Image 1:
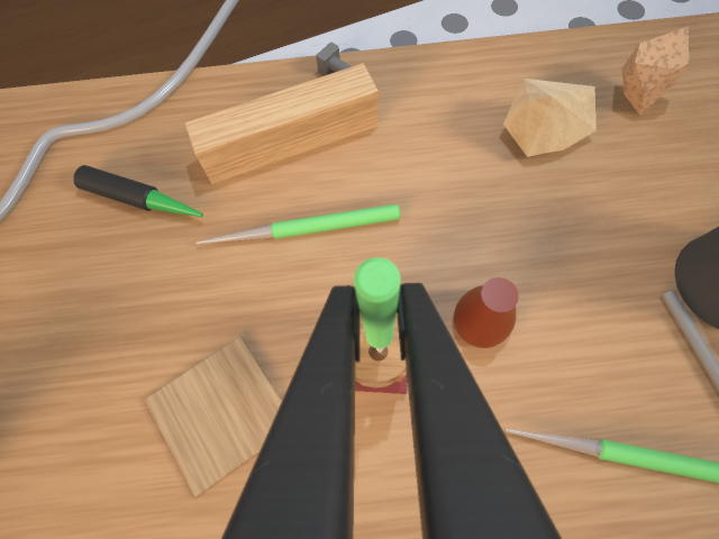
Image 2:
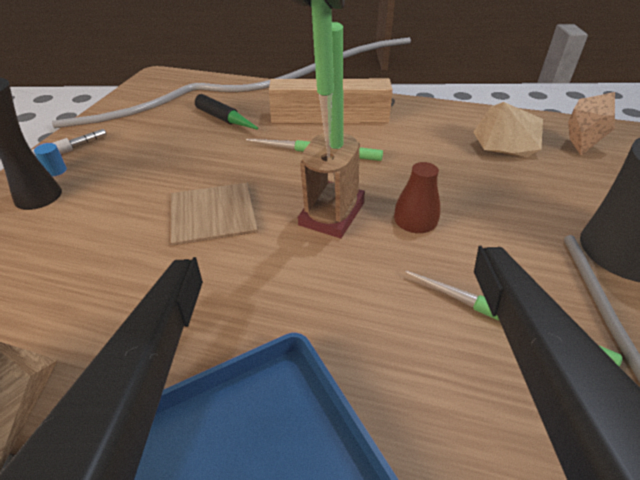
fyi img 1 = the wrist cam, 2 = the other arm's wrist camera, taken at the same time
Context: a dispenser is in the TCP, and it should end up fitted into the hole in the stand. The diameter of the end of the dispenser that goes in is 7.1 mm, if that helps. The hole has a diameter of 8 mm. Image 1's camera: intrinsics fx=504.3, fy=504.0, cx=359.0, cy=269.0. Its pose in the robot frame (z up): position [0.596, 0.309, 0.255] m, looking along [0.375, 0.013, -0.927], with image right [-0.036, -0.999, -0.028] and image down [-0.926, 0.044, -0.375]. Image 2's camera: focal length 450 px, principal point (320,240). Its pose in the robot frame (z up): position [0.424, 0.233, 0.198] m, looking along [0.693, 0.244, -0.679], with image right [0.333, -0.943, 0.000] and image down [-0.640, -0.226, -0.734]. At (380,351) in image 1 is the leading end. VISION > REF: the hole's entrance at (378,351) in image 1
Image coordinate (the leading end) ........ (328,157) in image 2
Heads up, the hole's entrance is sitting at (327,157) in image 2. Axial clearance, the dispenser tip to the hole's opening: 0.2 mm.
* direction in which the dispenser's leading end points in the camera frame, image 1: [0.04, 0.28, 0.96]
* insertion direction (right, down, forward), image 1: [0.03, 0.28, 0.96]
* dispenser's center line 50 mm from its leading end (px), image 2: (324,78)
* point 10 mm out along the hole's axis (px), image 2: (327,143)
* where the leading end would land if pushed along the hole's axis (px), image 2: (328,157)
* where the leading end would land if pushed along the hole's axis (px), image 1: (380,351)

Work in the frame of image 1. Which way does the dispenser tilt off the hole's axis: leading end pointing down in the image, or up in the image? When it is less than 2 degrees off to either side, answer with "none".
none

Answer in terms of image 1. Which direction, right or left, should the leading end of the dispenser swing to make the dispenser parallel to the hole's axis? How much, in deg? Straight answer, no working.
left, 1 degree
